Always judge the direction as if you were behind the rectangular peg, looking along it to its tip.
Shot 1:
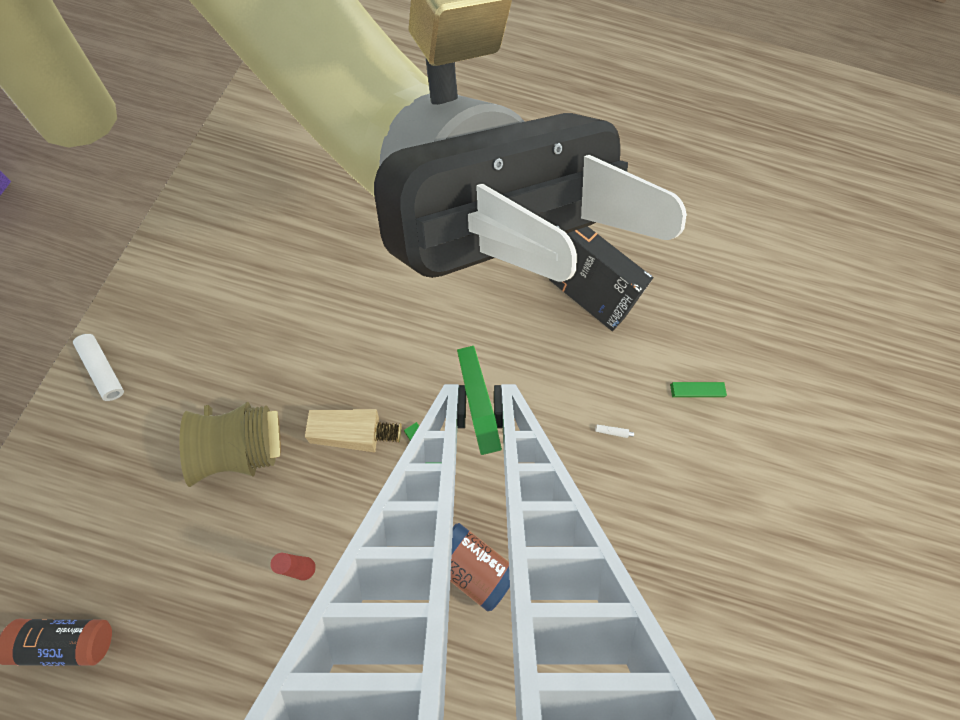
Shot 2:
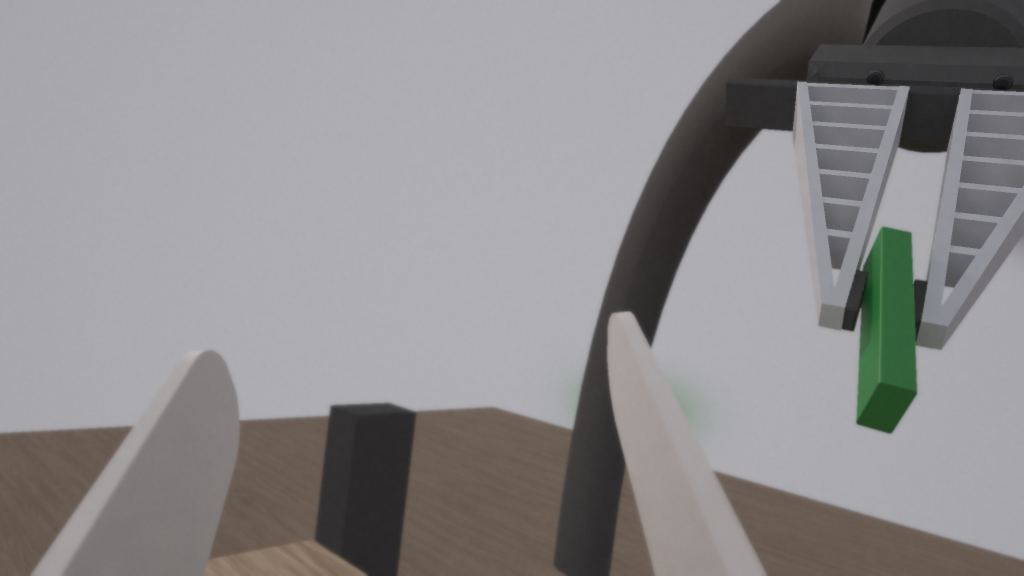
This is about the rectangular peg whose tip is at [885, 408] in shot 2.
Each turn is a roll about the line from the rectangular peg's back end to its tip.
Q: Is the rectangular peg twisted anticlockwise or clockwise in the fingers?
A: Anticlockwise
